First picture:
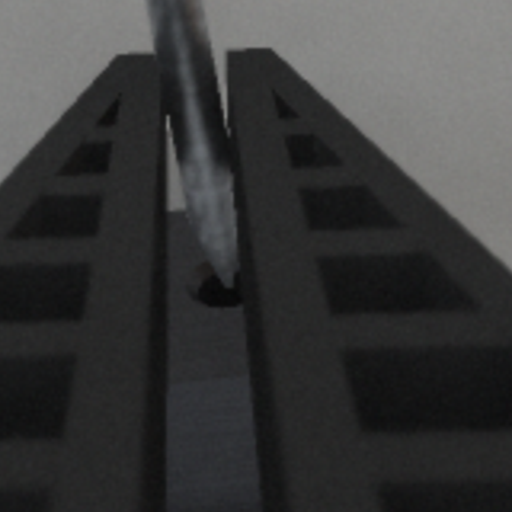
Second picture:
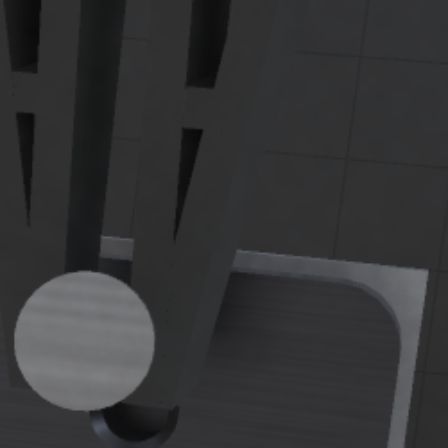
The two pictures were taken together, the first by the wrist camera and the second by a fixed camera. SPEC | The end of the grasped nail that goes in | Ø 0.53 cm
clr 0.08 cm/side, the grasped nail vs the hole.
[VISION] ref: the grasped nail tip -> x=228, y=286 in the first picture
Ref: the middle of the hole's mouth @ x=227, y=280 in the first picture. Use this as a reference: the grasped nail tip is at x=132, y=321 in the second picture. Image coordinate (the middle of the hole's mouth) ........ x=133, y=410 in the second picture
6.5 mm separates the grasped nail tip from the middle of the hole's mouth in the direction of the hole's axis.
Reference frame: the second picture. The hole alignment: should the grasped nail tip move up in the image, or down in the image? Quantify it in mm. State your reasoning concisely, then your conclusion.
Leading end at x=132, y=321, hole at x=133, y=410
Gap along the axis ≈ 6.5 mm
Pushed straight in, it lands at x=140, y=318
Its miss has a component of 91.8 px up in the image
Scale that way ≈ 9.64 px/mm
Offset = 91.8 / 9.64 = 9.5 mm
Final answer: 9.5 mm down
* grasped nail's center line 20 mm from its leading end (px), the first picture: x=196, y=116
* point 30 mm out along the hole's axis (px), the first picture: x=185, y=39
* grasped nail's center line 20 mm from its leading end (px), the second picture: x=109, y=330
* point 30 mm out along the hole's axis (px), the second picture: x=94, y=436
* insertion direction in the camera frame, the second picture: [0.31, -0.09, 0.95]
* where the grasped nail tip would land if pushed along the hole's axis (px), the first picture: x=237, y=337
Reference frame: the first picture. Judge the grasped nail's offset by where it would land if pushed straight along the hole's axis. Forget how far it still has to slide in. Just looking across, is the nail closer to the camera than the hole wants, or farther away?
closer
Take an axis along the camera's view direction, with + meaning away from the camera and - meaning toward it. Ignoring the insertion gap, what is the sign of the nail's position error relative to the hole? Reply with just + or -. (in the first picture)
-
